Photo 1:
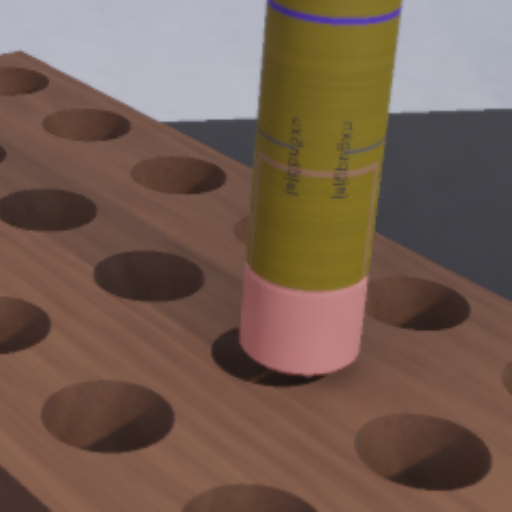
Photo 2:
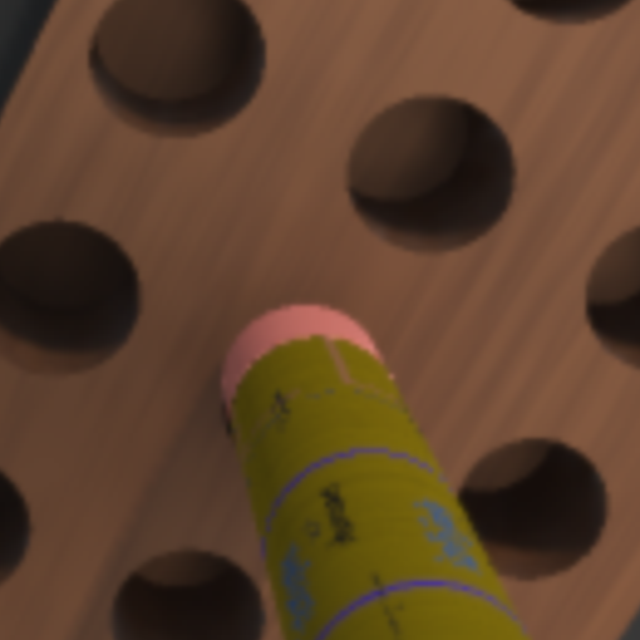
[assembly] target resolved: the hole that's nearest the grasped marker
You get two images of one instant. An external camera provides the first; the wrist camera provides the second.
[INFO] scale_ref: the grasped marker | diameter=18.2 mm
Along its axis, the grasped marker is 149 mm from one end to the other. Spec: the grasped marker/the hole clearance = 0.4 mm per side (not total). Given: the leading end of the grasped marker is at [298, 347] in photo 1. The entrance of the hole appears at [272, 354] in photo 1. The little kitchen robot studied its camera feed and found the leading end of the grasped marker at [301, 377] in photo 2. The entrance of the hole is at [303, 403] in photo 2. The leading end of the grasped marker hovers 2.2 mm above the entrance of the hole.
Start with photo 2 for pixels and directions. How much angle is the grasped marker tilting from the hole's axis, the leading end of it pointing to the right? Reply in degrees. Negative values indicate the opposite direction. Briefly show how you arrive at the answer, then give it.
Leading end at [301, 377]
50 mm back along its center line: [359, 526]
If it were straight, that would be at [345, 528]
The difference has a component of 13.4 px to the right
At about 10.96 px/mm, that's 13.4 / 10.96 = 1.2 mm
Its back end leans asin(1.2 / 50) = 1° that way, so its leading end points to the left
So: -1
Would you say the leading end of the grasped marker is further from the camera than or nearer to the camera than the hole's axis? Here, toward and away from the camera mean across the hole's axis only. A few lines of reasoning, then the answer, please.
Photo 2: leading end at [301, 377], hole at [303, 403]
Photo 1: leading end at [298, 347], hole at [272, 354]
Let g be the gap along the axis, d the offset away from photo 2's camera, and s the offset to the right in photo 2
s ≈ 0.6 mm
In photo 2 it looks -3.1 mm out along the axis: 0.31 g + 0.95 d = -3.1
In photo 1 it looks 1.5 mm out along the axis: 0.87 g + 0.03 d - 0.5 s = 1.5
Solving: g = 2.2 mm, d = -4.0 mm
So: nearer
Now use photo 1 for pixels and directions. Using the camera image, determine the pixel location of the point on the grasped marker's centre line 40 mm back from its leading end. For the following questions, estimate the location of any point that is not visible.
[323, 102]
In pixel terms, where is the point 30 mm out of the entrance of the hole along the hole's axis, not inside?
[290, 175]
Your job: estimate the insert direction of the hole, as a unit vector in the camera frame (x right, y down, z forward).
[-0.05, 0.89, 0.44]
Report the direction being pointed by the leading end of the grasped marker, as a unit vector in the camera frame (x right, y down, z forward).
[-0.04, 0.88, 0.46]
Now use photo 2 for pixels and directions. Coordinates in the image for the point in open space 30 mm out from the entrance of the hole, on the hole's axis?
[327, 487]
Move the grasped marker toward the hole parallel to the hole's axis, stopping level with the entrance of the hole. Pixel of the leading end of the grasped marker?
[299, 372]
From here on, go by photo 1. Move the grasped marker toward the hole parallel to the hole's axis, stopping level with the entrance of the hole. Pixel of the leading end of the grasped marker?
[297, 359]
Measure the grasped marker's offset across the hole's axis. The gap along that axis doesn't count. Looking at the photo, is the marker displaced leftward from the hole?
No
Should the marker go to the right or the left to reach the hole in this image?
The left
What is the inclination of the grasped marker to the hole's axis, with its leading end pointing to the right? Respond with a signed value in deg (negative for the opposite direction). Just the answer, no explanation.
0
